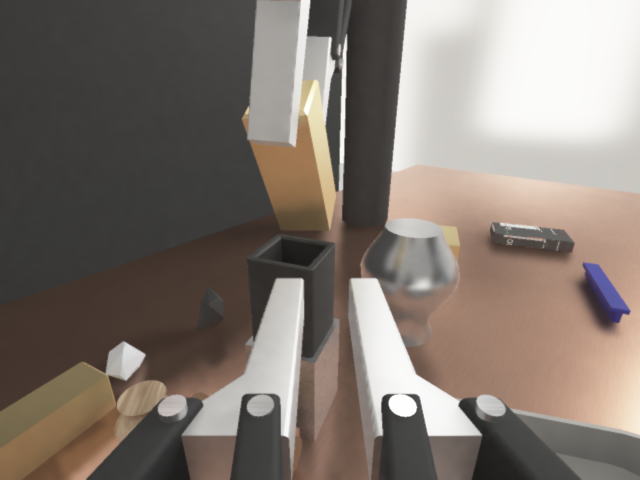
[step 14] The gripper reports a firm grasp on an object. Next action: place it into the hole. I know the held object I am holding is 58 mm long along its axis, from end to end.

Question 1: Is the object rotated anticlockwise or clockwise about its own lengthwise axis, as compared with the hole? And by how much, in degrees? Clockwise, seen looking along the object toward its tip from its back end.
anticlockwise, 10 deg

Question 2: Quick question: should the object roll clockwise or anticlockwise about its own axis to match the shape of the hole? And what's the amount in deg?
clockwise, 10 deg

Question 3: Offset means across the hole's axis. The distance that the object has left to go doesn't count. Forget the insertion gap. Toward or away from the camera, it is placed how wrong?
Too far away from the camera

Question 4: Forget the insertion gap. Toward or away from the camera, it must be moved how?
Toward the camera

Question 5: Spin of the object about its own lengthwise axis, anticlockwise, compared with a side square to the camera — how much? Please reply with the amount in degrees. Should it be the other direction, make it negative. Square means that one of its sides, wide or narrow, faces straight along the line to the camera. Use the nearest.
-20

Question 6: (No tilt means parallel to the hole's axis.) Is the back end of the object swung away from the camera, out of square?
No

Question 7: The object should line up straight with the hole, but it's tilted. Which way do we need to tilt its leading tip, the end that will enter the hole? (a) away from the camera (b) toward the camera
b

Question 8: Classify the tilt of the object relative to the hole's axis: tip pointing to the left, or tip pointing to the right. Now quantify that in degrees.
right, 10 deg

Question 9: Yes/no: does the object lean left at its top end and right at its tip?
yes

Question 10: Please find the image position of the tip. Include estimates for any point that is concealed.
[309, 214]

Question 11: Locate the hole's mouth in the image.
[293, 250]

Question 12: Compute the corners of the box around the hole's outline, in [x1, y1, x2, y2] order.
[256, 236, 327, 265]

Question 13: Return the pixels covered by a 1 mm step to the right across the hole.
2.1

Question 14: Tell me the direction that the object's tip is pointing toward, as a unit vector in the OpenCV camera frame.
[0.15, 0.64, 0.75]

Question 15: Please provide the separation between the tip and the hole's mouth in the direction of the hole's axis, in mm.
15.1 mm

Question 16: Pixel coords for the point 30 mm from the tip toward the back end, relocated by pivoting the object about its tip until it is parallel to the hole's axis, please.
[309, 149]

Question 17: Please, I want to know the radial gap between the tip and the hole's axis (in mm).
11.0 mm
